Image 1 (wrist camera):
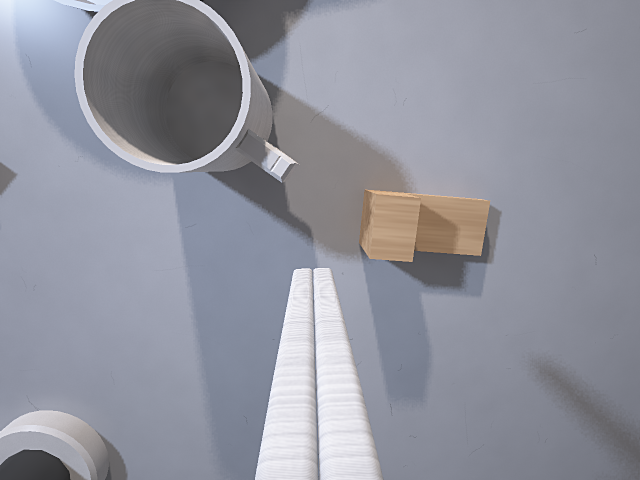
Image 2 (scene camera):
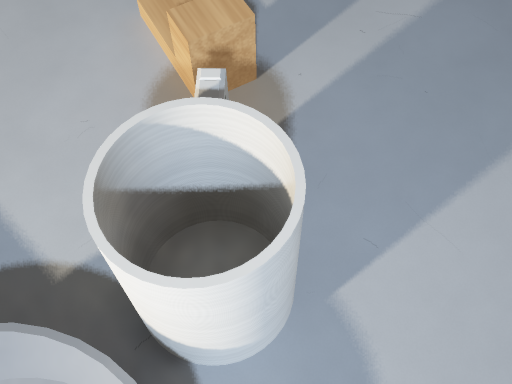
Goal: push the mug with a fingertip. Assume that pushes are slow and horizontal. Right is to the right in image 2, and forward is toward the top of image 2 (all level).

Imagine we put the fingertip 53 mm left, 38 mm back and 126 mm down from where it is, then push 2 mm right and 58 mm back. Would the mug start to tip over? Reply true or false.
false
